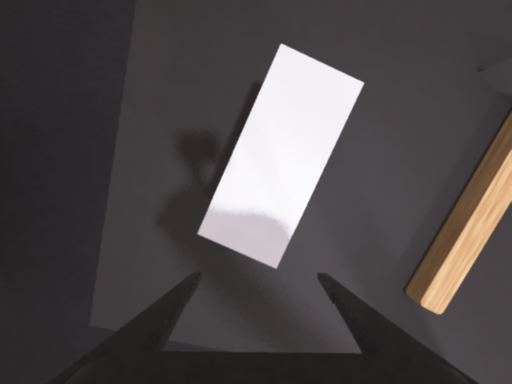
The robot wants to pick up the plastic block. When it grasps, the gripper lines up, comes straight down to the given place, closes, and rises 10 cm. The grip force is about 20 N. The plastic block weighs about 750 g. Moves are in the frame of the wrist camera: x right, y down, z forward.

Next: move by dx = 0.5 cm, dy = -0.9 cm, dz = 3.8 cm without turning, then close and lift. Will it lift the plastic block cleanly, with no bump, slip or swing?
No.

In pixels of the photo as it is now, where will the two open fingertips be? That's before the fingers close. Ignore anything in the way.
(219, 247) and (311, 248)

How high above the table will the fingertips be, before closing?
6.2 cm

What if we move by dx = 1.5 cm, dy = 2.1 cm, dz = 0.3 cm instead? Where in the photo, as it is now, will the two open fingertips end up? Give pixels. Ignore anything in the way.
(225, 302) and (338, 303)

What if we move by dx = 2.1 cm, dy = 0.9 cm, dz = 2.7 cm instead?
(236, 272) and (333, 273)

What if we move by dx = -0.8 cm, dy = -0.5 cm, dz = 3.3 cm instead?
(202, 253) and (296, 254)

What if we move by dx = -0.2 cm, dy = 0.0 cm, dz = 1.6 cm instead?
(205, 266) and (309, 267)

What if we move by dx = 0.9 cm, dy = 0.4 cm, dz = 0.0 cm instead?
(215, 279) and (330, 281)

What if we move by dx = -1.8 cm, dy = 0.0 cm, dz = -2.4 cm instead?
(160, 289) and (297, 291)

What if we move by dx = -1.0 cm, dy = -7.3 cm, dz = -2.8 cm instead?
(171, 162) and (312, 164)

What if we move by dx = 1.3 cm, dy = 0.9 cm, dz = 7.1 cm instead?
(233, 256) and (310, 257)
